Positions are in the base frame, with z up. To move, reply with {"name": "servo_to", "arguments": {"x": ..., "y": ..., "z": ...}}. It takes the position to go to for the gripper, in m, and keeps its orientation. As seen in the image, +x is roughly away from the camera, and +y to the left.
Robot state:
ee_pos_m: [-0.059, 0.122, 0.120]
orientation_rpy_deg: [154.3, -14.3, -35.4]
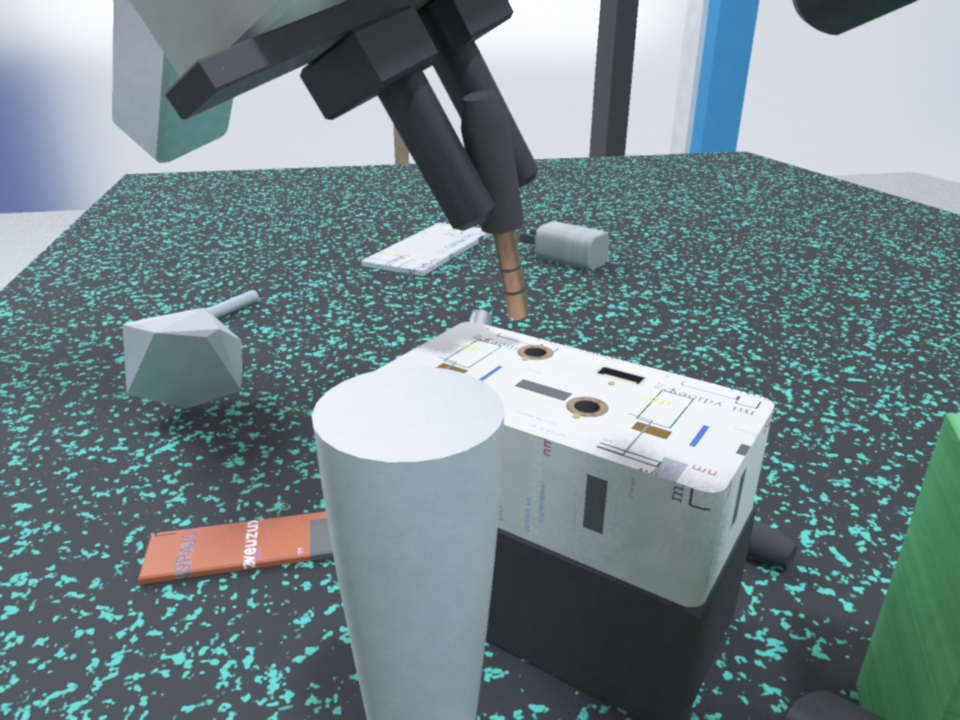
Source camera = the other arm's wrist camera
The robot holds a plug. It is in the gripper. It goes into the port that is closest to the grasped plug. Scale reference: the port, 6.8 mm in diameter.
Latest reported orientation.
[154.3, -14.3, -35.4]
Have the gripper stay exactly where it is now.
{"name": "servo_to", "arguments": {"x": -0.059, "y": 0.122, "z": 0.120}}
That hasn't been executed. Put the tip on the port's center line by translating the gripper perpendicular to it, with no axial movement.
{"name": "servo_to", "arguments": {"x": -0.063, "y": 0.117, "z": 0.120}}
